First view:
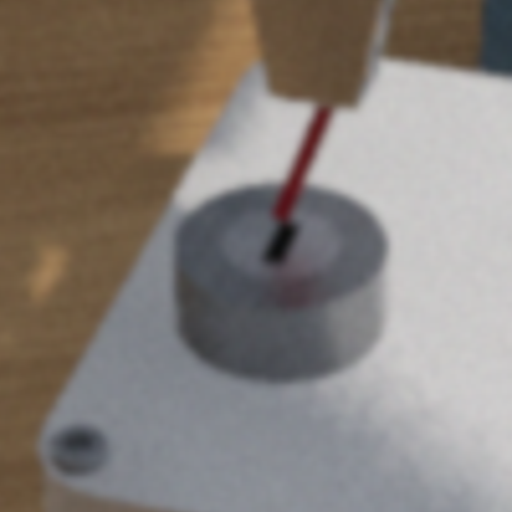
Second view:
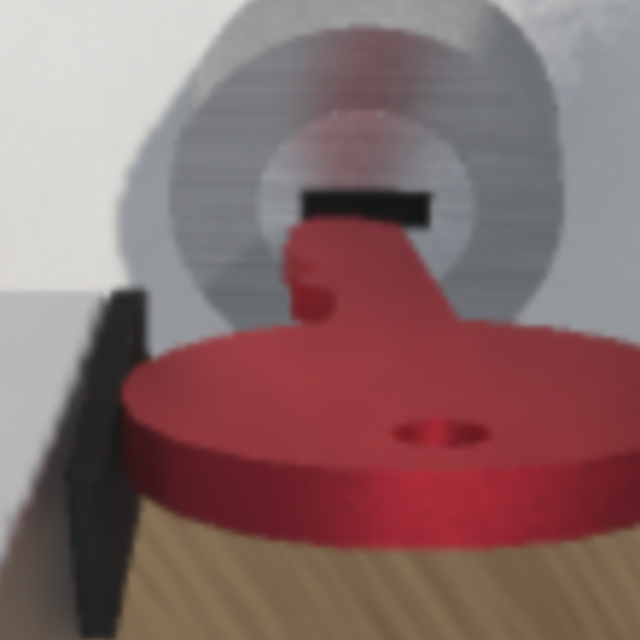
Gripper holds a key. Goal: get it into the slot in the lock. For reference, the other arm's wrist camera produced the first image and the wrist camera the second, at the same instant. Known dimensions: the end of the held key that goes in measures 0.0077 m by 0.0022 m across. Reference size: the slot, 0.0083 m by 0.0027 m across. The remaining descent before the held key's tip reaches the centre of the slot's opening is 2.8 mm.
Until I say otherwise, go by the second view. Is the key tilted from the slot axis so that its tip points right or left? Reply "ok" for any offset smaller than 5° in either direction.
Left
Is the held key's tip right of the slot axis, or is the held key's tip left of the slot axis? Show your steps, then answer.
Tip at (333, 235), slot at (366, 208)
Gap along the axis ≈ 2.8 mm
Pushed straight in, it lands at (336, 213)
Its miss has a component of 29.4 px left
Scale that way ≈ 15.87 px/mm
Offset = 29.4 / 15.87 = 1.9 mm
Answer: Left
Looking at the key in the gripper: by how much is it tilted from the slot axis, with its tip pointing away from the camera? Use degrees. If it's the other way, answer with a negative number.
+19
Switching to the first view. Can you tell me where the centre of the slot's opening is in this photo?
(281, 243)
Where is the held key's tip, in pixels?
(281, 214)
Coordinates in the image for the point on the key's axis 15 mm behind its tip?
(318, 127)
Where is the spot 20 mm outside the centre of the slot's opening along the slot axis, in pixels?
(281, 97)
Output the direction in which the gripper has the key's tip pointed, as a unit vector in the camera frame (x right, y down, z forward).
[-0.28, 0.61, 0.74]
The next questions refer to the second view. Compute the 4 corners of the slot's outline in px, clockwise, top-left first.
(300, 187), (432, 191), (431, 229), (300, 225)
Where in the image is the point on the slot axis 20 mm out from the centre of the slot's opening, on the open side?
(352, 379)
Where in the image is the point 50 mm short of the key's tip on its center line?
(438, 464)
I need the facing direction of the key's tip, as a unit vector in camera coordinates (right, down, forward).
[-0.15, -0.31, 0.94]
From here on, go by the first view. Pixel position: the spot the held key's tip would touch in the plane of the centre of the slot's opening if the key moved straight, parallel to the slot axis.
(281, 233)
